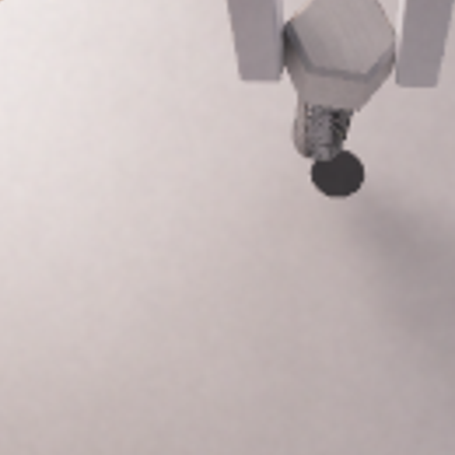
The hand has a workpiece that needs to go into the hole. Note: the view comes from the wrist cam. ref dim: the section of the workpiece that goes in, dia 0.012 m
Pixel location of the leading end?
[317, 138]
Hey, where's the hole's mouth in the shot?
[337, 173]
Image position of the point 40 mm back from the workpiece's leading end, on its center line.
[342, 35]
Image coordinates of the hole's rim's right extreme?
[365, 172]
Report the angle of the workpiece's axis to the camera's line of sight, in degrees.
28.2°
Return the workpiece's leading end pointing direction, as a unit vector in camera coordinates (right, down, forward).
[-0.12, 0.43, 0.89]
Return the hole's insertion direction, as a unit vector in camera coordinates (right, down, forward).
[0.01, 0.44, 0.90]
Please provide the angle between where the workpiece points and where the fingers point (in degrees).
7.1°
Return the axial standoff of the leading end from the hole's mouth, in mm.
12 mm
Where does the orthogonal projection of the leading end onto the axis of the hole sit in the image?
[338, 148]
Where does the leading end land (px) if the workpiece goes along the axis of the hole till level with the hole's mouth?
[318, 162]
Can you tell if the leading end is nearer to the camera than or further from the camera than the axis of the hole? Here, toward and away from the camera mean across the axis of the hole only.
further
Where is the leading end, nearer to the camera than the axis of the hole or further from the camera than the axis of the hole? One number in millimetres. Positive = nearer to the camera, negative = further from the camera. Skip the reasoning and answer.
-3
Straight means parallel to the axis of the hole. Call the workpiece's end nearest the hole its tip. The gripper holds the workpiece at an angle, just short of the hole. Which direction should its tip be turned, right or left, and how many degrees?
Right, 7.1 degrees
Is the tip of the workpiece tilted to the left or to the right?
The tip is tilted to the left.
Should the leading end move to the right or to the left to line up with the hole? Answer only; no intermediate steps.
right
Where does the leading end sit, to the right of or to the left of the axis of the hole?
left
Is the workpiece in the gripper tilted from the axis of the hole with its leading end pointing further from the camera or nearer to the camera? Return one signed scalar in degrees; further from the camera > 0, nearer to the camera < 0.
0.0
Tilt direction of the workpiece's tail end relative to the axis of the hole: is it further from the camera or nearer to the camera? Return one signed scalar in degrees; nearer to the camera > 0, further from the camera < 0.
0.0
